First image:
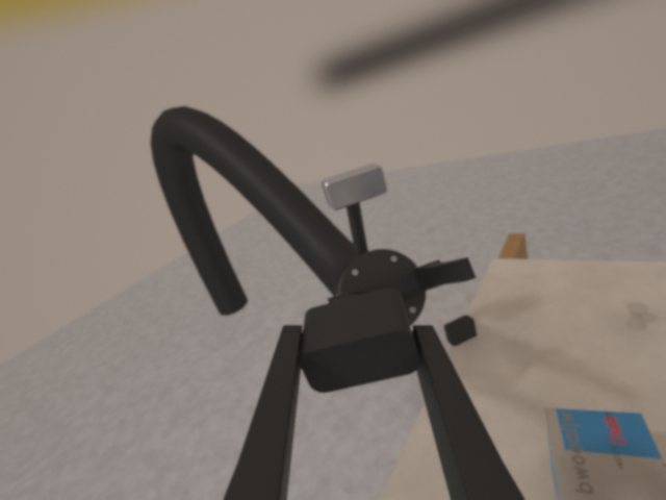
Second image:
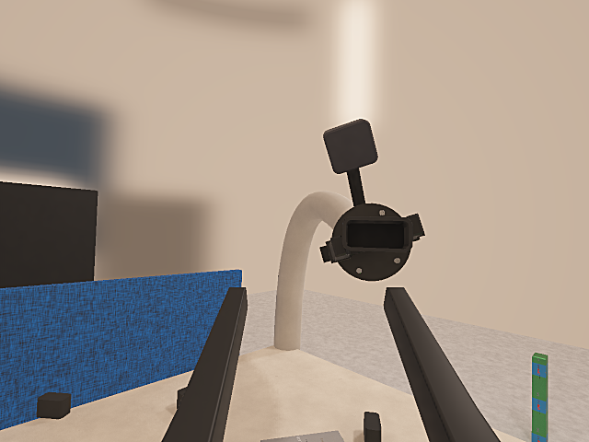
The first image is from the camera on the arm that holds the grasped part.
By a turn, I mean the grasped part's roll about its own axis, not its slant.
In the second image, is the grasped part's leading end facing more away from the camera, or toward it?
toward

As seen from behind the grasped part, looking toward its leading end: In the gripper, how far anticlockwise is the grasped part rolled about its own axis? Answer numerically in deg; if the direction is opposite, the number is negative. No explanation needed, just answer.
18
